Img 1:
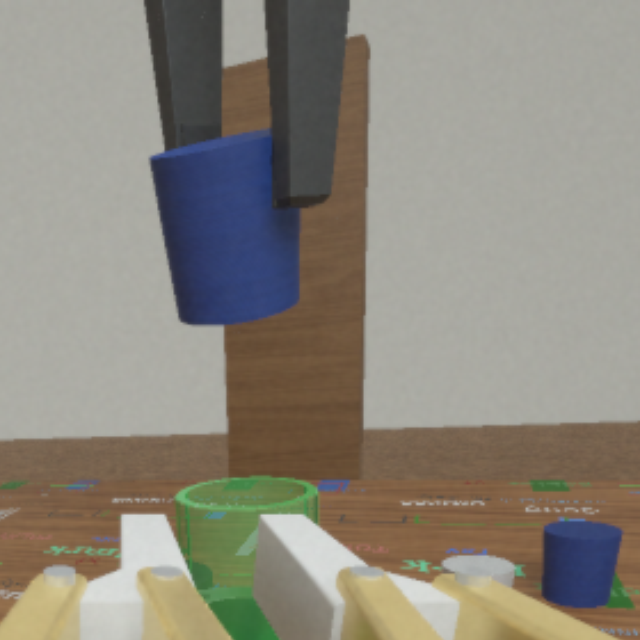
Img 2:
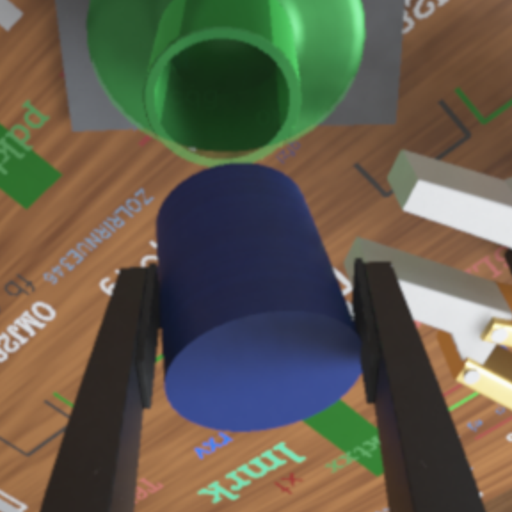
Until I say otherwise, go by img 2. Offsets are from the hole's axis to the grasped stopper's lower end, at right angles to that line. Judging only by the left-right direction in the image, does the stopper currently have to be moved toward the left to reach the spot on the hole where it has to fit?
Yes

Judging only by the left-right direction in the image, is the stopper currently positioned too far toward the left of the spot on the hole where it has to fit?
No

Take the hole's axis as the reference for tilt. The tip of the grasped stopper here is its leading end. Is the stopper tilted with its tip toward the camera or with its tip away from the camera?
It's tilted 9.8° with its tip toward the camera.

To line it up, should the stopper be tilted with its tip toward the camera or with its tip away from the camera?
Tilt it 9.8° with its tip away from the camera.

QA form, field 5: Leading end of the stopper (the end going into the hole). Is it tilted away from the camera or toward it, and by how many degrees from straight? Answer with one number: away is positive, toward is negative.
-9.8°

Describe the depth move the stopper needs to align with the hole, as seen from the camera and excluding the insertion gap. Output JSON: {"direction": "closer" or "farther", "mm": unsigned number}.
{"direction": "closer", "mm": 2.1}

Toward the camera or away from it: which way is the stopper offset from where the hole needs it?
Away

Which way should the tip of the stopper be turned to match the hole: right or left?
Right

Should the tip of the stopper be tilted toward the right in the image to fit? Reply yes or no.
yes
